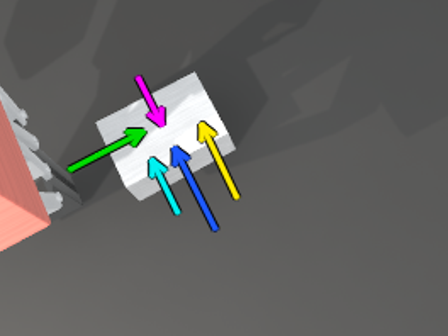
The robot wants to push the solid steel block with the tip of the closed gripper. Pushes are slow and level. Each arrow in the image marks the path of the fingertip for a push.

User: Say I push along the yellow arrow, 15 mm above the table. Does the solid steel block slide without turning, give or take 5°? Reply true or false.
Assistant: false
